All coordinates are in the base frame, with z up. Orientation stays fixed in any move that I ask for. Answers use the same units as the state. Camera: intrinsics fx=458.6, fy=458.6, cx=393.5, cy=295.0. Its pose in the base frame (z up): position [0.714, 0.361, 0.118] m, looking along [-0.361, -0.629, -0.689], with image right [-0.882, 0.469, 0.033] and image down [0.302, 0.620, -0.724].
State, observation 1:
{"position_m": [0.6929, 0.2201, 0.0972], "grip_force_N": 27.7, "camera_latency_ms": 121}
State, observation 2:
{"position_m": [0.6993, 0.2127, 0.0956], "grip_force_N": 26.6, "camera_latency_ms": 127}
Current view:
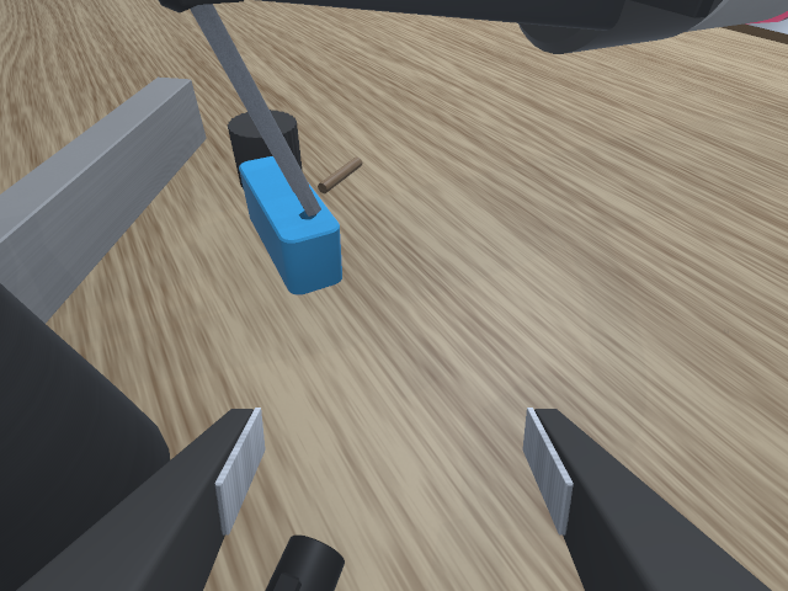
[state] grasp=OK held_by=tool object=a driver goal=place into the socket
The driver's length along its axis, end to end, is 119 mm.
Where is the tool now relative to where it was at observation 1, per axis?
[0.0064, -0.0074, -0.0016]
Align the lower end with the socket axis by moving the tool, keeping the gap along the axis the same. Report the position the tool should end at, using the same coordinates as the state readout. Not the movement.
[0.7014, 0.2111, 0.0956]
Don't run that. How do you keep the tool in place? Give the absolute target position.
[0.6993, 0.2127, 0.0956]
